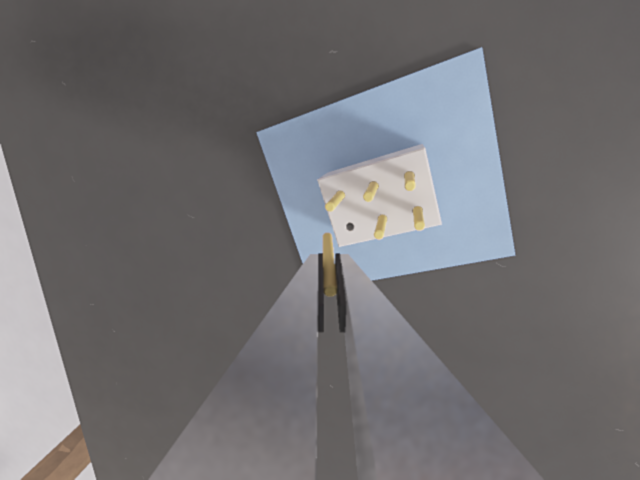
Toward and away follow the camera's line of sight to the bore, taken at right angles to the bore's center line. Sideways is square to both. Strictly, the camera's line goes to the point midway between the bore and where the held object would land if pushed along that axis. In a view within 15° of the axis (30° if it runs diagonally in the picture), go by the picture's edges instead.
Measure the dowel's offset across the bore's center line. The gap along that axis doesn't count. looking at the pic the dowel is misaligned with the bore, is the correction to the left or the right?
to the right

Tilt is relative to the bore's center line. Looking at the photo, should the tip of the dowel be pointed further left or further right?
It should be pointed further right.

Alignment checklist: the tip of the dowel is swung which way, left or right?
left

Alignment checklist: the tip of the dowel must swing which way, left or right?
right
